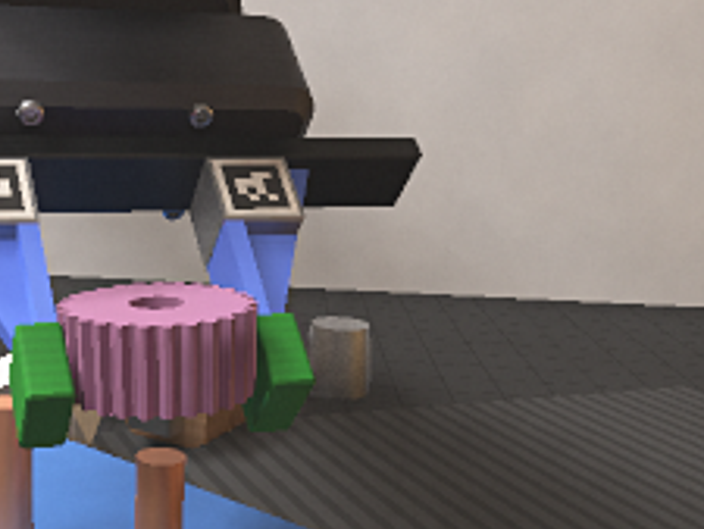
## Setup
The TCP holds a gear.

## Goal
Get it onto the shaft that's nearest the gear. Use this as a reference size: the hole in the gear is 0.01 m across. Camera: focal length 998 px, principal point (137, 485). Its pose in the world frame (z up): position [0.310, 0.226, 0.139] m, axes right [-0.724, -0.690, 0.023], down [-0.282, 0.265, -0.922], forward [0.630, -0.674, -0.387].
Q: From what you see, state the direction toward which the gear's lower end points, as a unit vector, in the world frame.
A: [-0.03, -0.04, -1.00]
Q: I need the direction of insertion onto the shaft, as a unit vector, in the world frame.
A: [0.00, 0.00, -1.00]
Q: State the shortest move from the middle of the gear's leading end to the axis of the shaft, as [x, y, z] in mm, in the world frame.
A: [-2.7, 1.6, 0.0]
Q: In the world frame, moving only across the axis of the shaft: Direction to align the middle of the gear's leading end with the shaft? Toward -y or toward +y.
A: +y
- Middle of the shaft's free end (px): (160, 456)
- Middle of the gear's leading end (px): (158, 388)
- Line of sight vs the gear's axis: 72.4°
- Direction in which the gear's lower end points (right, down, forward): [0.02, 0.92, 0.39]
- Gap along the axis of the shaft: 12 mm
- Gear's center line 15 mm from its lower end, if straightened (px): (161, 306)
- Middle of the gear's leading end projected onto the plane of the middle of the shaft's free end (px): (156, 450)
